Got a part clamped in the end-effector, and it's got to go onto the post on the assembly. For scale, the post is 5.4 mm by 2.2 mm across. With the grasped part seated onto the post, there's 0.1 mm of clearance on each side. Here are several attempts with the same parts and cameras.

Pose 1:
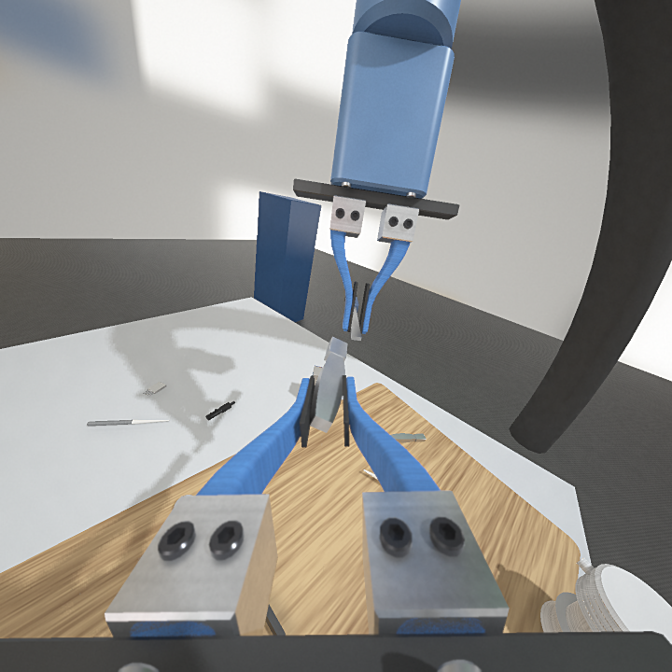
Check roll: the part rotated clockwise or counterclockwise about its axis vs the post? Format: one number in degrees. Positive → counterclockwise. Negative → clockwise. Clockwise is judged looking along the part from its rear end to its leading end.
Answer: -17

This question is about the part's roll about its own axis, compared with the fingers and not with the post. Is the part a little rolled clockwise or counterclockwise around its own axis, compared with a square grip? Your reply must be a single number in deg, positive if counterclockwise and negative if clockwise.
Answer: -27

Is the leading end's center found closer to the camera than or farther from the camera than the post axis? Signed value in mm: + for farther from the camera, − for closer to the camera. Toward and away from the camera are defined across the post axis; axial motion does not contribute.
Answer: 2.7
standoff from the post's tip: 0.6 mm

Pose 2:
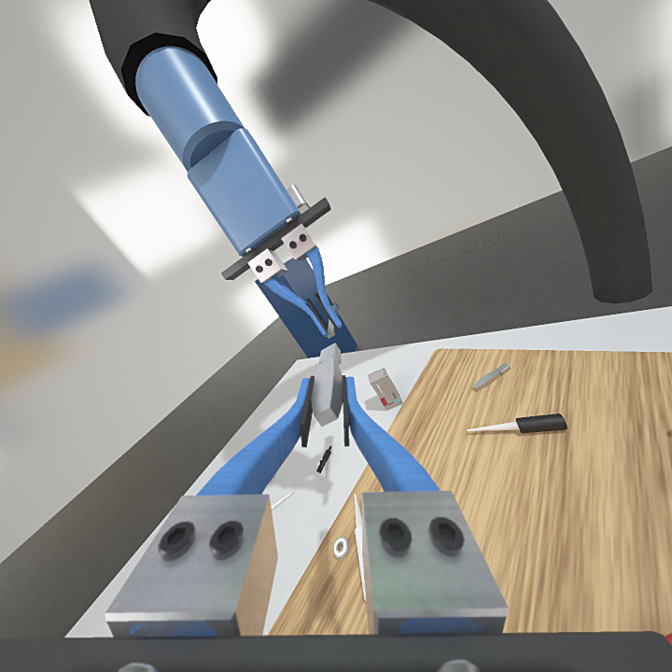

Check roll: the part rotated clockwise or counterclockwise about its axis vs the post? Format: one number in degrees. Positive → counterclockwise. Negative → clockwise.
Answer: -2

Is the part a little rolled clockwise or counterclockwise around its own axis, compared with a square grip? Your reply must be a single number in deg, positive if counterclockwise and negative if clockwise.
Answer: 29

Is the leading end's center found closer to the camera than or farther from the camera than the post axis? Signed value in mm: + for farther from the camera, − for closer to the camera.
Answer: 1.0
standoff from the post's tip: 25.1 mm

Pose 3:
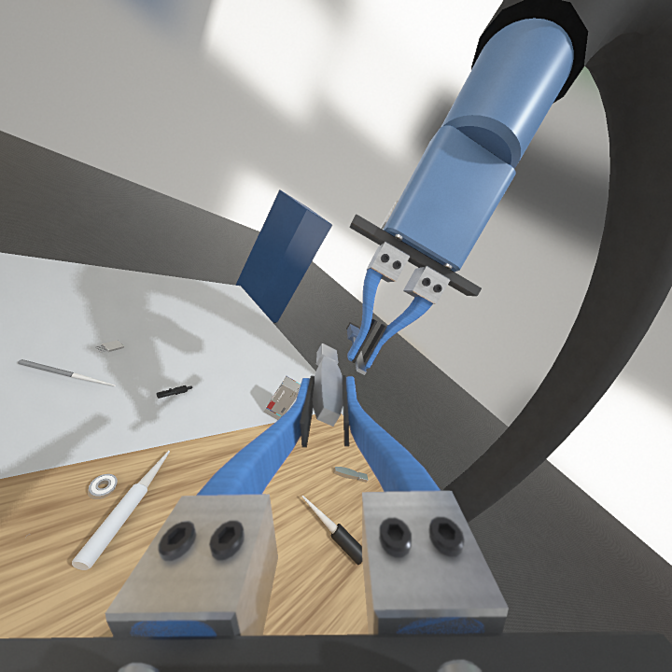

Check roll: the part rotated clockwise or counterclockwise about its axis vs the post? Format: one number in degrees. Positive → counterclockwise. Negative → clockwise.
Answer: 0

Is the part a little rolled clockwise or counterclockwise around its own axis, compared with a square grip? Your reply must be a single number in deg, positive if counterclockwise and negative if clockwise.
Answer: -30

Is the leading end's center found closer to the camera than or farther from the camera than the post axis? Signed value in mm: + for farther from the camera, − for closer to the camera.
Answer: -14.2
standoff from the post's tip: 1.0 mm

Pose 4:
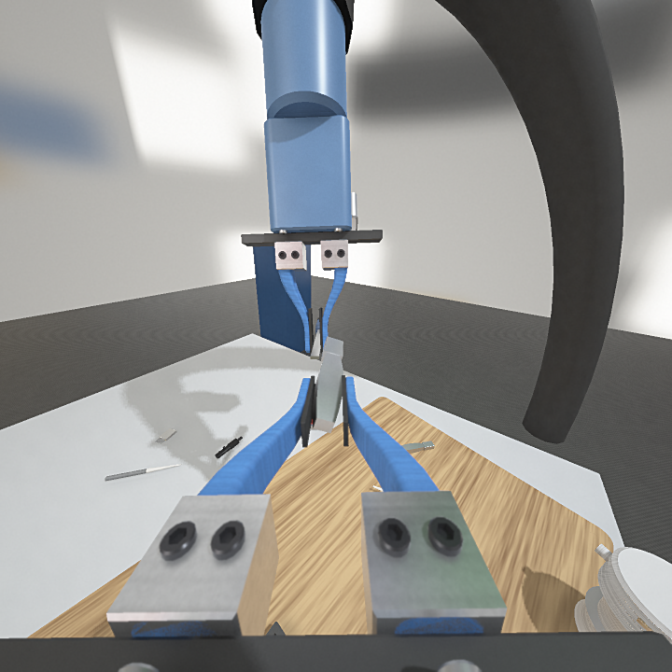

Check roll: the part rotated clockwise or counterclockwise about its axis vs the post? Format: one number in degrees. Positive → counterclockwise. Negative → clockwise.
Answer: -20

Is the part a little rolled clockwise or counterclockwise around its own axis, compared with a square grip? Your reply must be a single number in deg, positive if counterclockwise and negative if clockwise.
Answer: -19

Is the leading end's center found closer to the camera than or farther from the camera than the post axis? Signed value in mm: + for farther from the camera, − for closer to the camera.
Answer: -16.0
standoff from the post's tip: 13.2 mm

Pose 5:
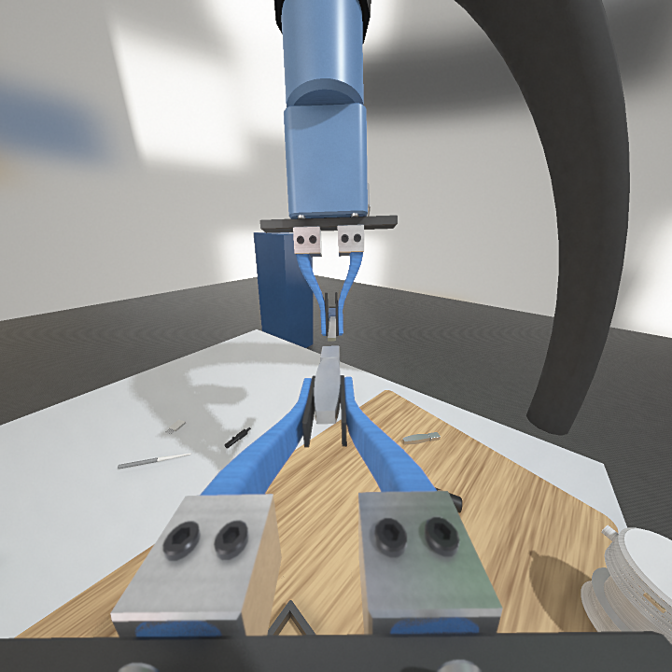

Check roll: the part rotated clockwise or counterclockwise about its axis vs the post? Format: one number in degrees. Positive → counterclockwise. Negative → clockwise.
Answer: 0

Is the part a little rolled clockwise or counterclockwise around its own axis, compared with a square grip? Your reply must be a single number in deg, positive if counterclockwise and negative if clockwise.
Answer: 0

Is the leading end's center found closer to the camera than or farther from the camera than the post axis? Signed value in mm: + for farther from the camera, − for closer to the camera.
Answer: 0.0
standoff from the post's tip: 20.4 mm

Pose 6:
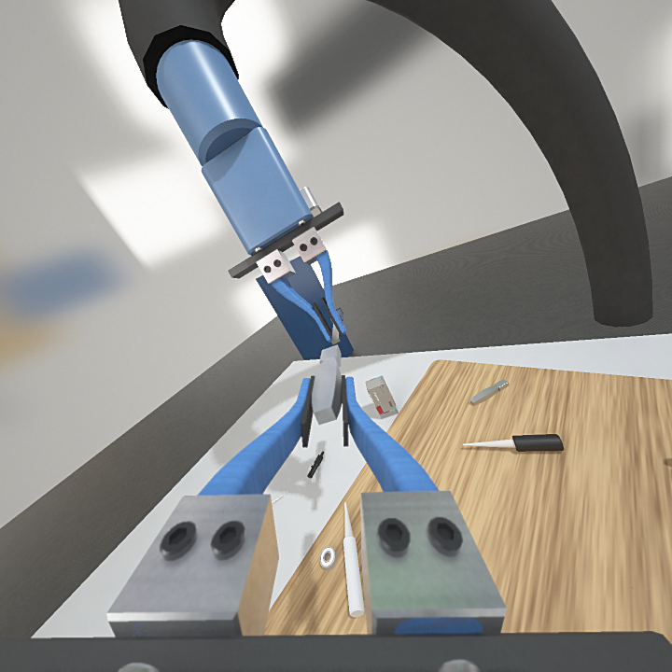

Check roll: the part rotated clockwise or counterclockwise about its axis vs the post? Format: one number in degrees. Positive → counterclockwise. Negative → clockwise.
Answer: -9

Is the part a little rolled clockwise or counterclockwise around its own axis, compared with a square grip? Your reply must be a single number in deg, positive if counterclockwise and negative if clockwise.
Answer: 19

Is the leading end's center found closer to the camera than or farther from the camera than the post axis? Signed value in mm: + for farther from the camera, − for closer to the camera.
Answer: -0.9
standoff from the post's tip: 21.6 mm
